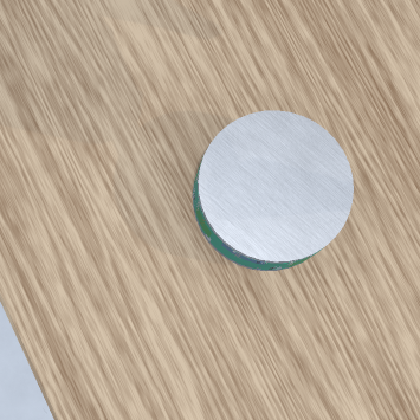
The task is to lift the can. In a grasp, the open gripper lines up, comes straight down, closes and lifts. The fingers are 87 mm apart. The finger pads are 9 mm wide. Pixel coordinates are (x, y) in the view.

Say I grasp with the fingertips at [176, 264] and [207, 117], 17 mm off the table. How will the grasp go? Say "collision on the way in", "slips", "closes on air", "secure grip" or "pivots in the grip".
slips
